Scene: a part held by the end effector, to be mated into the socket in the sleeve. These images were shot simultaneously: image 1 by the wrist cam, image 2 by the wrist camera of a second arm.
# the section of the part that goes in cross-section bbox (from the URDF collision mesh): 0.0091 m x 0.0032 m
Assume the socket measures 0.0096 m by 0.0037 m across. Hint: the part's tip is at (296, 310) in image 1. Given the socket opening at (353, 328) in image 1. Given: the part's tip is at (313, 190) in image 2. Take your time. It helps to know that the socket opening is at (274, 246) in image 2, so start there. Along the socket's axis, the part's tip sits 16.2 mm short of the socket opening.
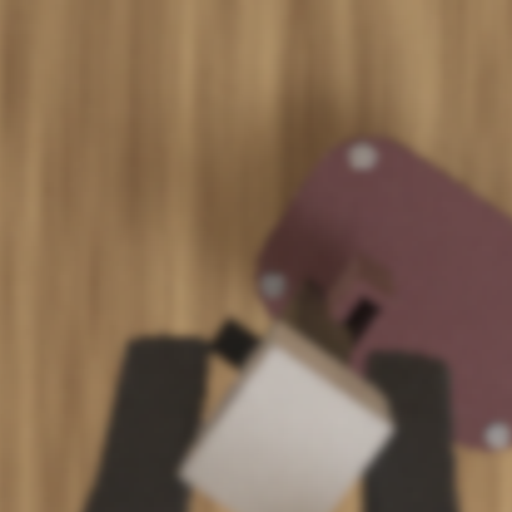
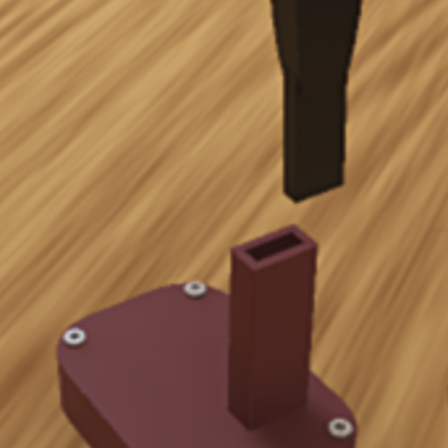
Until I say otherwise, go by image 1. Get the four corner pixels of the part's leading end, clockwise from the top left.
(306, 278), (325, 291), (286, 343), (268, 330)
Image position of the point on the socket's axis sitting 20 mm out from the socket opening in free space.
(352, 354)
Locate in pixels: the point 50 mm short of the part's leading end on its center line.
(291, 384)
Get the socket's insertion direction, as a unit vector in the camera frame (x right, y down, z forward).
[-0.01, -0.08, 1.00]
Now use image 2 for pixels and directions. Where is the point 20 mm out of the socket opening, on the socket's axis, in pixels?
(279, 141)
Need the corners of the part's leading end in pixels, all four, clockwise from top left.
(283, 194), (331, 176), (342, 186), (295, 204)
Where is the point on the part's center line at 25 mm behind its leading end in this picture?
(316, 41)
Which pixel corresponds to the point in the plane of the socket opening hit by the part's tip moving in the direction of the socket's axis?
(308, 275)
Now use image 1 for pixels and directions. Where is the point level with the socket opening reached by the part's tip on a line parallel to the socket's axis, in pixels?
(301, 293)
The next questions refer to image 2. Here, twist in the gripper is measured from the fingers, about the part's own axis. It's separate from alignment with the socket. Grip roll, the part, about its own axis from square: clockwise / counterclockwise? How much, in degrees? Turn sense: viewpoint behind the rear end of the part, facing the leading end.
Clockwise, 31.3 deg
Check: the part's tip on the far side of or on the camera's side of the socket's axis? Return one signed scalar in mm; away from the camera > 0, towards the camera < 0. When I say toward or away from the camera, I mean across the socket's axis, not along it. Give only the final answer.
-7.2
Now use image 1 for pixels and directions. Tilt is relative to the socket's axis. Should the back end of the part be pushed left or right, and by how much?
Left, 2.0°
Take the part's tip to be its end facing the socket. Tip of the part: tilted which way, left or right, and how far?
2.0° to the left
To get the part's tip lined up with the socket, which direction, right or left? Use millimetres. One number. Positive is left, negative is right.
-7.5
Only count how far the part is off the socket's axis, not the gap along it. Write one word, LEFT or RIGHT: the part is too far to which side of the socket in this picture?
LEFT
